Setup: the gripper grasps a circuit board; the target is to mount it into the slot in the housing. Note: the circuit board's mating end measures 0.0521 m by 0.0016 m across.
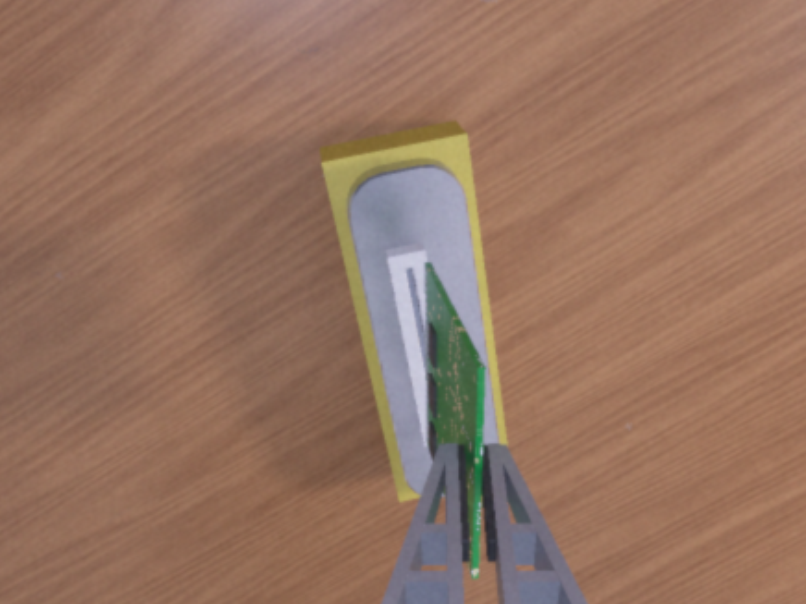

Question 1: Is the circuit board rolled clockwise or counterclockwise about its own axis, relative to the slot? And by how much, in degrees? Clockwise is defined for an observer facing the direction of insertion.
Clockwise, 9 degrees
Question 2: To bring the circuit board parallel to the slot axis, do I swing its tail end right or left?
Left
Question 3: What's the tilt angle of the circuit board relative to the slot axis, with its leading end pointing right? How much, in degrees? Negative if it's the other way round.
-2
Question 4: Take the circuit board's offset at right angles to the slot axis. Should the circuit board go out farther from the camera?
Yes
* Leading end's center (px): (428, 356)
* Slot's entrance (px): (425, 355)
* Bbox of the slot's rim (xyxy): [405, 269, 441, 430]
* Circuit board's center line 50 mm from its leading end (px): (469, 461)
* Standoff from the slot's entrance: 15.1 mm
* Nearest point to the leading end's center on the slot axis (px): (433, 380)
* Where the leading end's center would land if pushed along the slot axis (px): (420, 332)
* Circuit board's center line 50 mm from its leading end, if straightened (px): (463, 463)
